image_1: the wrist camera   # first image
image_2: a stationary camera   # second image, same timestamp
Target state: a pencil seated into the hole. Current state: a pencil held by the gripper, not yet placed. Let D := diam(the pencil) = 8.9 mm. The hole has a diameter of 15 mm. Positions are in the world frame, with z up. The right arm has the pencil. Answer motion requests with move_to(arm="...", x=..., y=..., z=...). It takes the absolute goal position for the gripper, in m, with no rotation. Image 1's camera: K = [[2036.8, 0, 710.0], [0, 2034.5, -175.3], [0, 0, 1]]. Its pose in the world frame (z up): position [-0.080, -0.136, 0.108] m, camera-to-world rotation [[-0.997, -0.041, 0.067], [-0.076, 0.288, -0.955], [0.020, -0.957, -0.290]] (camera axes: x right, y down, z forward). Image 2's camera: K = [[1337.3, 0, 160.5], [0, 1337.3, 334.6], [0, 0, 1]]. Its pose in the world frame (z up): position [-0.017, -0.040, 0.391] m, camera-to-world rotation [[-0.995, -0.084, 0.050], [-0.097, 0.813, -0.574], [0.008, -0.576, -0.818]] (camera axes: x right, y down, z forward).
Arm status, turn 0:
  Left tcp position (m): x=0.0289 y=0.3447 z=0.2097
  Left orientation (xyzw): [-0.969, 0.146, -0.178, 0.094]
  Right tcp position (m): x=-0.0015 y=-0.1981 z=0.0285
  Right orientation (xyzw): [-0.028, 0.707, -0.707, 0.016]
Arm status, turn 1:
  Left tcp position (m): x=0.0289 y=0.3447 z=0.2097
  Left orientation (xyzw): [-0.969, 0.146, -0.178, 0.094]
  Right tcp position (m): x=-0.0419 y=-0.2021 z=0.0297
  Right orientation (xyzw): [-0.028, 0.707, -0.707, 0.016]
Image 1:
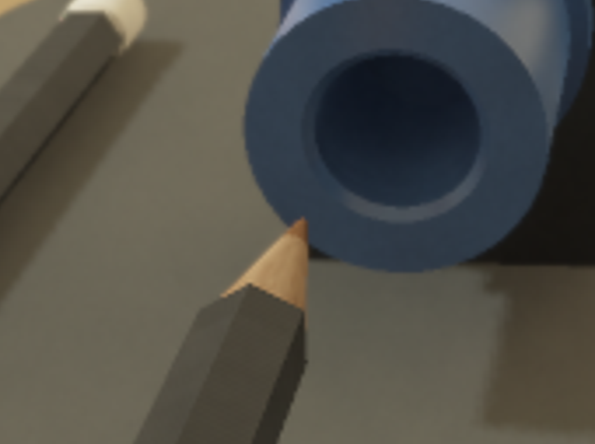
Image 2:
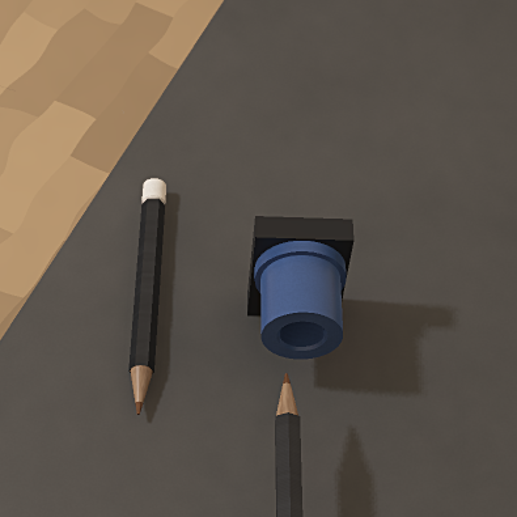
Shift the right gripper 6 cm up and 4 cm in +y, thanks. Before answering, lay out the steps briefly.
Now at x=-0.0419 y=-0.2021 z=0.0297
Move by x=0.0000 y=0.0400 z=0.0600
x: -0.0419 + 0.0000 = -0.0419
y: -0.2021 + 0.0400 = -0.1621
z: 0.0297 + 0.0600 = 0.0897
So: move_to(arm="right", x=-0.0419, y=-0.1621, z=0.0897)

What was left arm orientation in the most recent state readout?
[-0.969, 0.146, -0.178, 0.094]
